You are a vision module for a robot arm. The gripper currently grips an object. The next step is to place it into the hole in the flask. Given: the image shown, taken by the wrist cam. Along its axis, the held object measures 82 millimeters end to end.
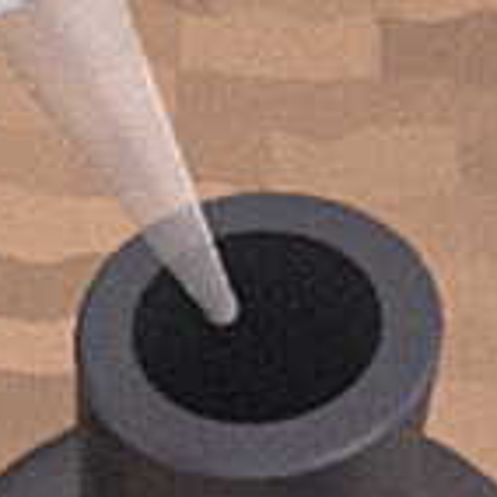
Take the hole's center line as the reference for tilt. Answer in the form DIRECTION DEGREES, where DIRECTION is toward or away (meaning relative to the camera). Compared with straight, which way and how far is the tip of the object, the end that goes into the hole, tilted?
away 5.6
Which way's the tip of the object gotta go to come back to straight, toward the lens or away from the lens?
Toward
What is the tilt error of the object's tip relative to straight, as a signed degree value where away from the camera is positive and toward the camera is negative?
+5.6°
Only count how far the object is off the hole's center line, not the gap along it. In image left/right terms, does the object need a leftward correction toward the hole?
No
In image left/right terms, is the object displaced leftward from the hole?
Yes
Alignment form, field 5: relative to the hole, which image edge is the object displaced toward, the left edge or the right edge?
Left edge
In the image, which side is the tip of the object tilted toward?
Right
